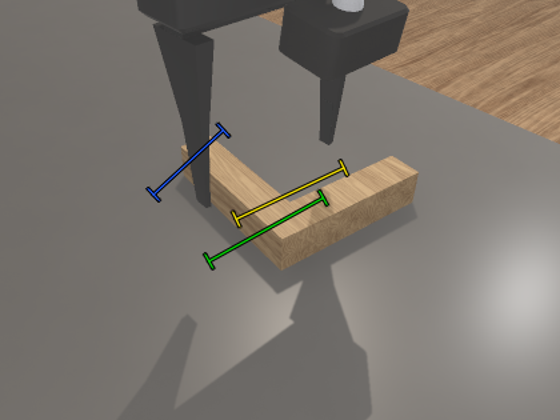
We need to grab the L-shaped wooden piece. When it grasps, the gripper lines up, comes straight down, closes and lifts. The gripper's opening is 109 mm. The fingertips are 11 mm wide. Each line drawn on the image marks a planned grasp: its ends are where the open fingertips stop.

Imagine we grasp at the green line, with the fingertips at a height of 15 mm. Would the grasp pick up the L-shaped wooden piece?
No
